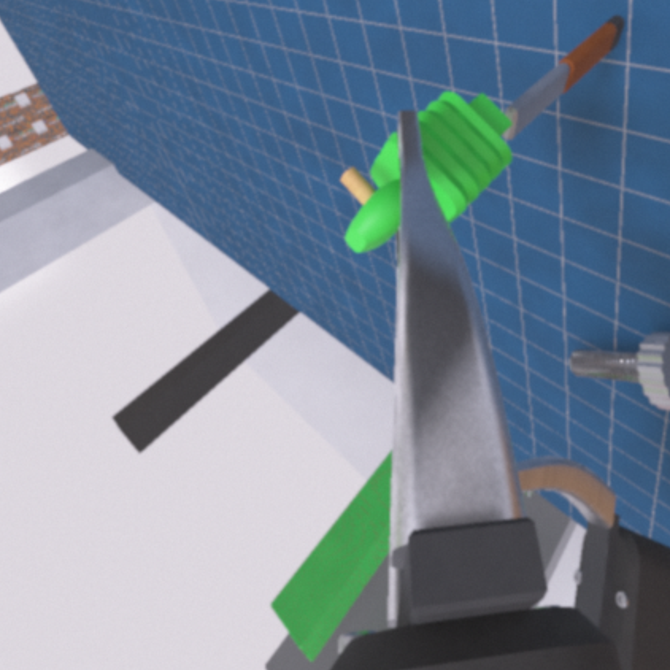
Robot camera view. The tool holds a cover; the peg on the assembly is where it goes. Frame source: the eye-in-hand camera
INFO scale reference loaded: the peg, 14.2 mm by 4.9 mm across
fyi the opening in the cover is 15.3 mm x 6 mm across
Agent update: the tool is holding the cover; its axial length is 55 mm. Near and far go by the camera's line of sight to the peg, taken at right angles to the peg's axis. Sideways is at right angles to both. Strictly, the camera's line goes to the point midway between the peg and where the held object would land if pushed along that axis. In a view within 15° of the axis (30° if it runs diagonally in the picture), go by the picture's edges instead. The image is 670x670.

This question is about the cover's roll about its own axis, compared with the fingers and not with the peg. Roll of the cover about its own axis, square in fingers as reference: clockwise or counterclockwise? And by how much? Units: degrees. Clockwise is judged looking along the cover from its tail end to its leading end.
25 degrees clockwise
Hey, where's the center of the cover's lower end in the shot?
(482, 124)
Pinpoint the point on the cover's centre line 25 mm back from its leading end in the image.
(431, 171)
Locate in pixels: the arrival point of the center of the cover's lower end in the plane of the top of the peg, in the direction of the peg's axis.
(504, 106)
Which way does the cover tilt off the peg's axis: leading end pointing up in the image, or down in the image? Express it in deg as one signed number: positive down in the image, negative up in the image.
-2
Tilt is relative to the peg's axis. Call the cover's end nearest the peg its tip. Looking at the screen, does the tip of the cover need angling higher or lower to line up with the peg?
Lower
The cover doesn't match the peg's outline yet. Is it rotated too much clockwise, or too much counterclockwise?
It's rotated too much clockwise.
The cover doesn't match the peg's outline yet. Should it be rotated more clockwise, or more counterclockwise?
It should be rotated more counterclockwise.
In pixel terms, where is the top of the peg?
(507, 125)
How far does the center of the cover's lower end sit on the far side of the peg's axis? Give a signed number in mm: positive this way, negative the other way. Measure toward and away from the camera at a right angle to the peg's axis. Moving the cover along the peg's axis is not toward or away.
-5.0
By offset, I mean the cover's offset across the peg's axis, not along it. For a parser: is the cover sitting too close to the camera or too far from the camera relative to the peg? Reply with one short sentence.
It is too close to the camera.
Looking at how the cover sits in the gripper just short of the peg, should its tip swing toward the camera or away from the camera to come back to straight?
Its tip should swing 4° away from the camera.
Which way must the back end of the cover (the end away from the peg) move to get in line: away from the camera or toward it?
Toward it
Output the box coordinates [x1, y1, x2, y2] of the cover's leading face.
[454, 91, 514, 154]
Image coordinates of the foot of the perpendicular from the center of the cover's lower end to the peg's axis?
(485, 144)
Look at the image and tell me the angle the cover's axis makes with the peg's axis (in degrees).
4
